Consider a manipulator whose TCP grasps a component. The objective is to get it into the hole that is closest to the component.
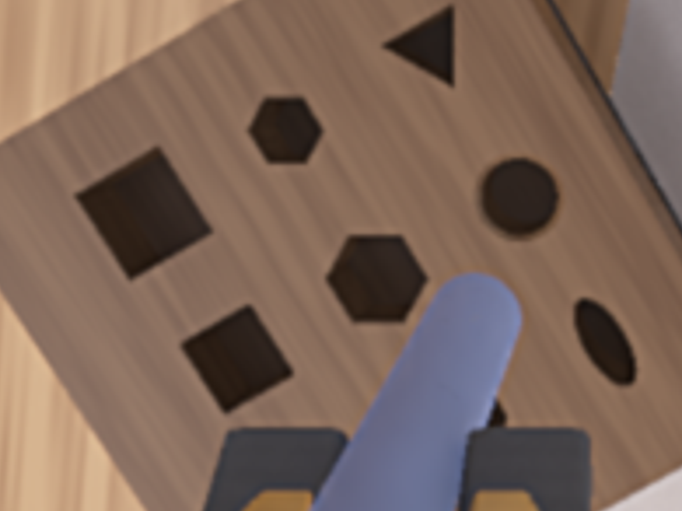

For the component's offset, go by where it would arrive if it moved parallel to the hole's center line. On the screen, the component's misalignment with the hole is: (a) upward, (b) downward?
(b) downward

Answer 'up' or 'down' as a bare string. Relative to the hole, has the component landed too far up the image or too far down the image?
down

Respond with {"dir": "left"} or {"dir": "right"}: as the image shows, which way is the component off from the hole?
{"dir": "right"}

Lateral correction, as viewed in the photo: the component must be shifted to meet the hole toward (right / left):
Left

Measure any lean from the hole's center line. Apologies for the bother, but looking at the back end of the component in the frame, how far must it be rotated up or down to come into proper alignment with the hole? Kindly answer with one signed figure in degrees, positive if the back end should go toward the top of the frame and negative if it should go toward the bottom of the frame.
+6°
